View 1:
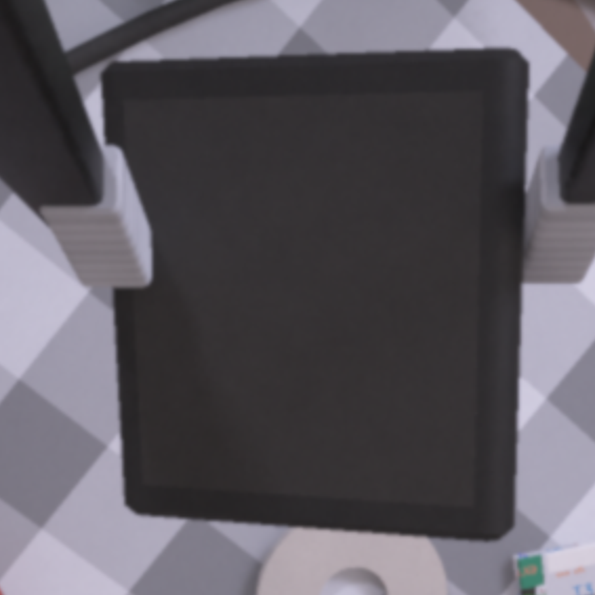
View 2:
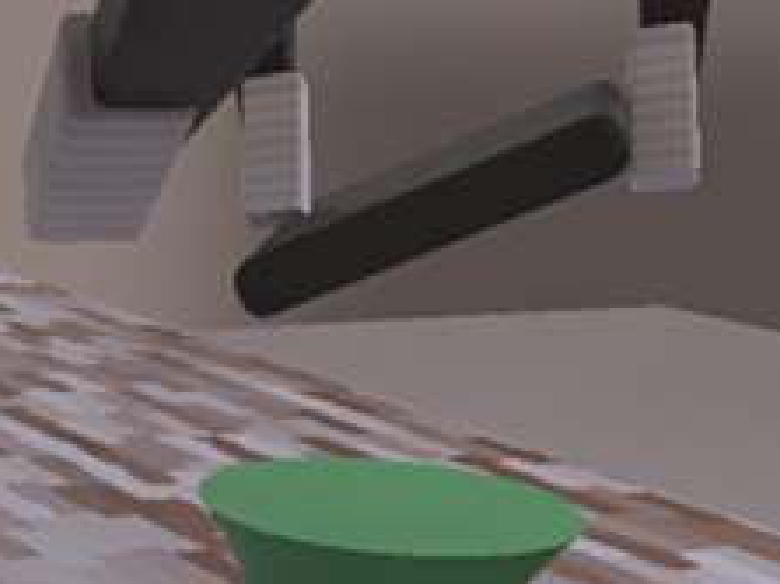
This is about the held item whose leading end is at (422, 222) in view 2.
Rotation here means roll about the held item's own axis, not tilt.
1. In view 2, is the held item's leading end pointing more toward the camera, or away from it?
Toward
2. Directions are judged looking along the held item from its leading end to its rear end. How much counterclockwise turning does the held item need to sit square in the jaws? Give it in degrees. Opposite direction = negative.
-18
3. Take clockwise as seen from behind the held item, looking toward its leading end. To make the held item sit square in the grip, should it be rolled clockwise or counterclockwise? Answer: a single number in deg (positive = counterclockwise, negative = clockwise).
18
